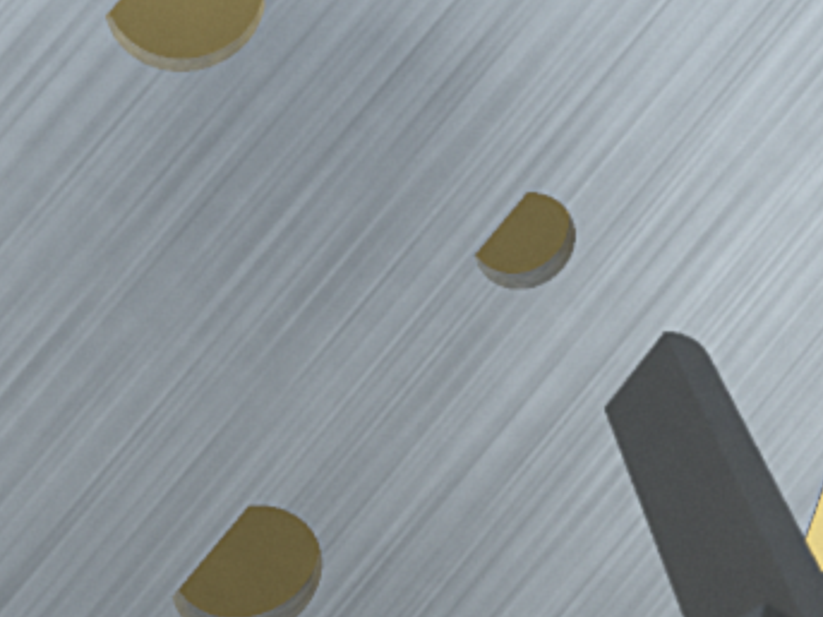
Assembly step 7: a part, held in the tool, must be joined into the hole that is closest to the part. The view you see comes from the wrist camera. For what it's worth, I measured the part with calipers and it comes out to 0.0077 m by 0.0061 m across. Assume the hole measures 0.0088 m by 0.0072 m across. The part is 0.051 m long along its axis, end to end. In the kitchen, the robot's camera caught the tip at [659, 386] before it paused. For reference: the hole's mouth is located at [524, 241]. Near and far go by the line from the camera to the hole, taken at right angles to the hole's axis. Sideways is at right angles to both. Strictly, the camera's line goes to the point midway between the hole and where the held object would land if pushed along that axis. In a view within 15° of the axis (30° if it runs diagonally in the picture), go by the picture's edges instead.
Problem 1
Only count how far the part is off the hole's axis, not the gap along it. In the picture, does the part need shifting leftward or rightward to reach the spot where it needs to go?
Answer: It needs shifting leftward.
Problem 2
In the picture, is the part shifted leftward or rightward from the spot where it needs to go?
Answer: It's shifted rightward.
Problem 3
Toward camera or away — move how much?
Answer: 5 mm away from the camera.
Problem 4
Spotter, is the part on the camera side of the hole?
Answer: Yes
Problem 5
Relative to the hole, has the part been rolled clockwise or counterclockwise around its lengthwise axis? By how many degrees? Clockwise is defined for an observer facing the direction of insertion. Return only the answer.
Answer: Counterclockwise, 1 degree
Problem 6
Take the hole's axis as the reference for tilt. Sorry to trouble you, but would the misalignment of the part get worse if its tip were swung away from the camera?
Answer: Yes
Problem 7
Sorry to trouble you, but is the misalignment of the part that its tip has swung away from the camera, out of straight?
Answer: Yes
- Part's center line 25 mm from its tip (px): [749, 587]
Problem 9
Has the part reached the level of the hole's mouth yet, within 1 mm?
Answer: No
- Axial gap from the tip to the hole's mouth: 41 mm
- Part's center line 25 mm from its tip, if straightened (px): [761, 597]
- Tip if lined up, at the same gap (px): [623, 482]
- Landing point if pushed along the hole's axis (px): [552, 166]
